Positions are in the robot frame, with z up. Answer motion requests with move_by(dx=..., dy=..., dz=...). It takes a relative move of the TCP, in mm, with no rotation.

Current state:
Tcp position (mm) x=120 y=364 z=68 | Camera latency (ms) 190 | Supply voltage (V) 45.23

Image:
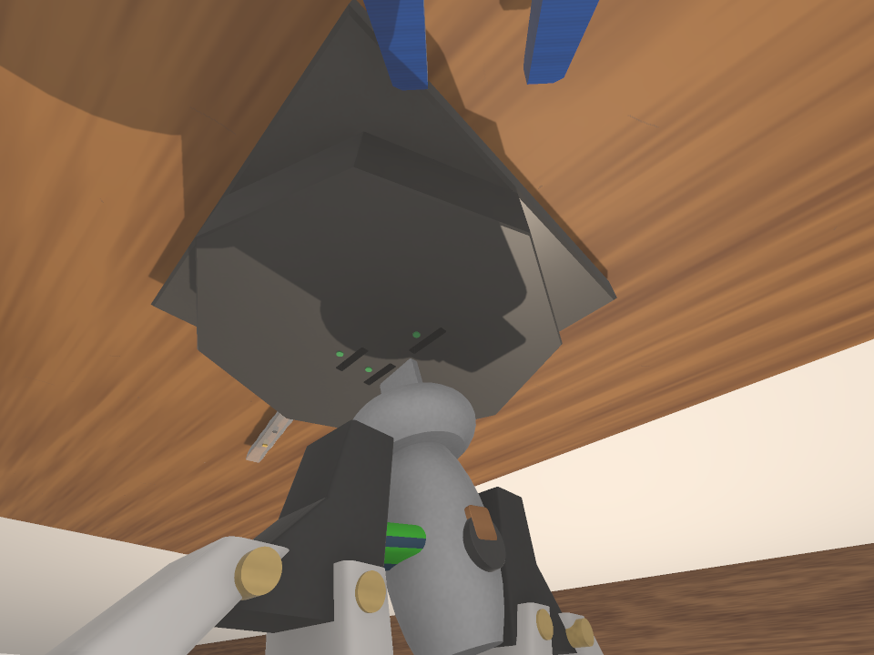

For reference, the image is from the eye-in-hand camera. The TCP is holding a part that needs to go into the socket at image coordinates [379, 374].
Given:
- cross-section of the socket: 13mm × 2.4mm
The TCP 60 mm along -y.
move_by(dx=0, dy=-60, dz=0)
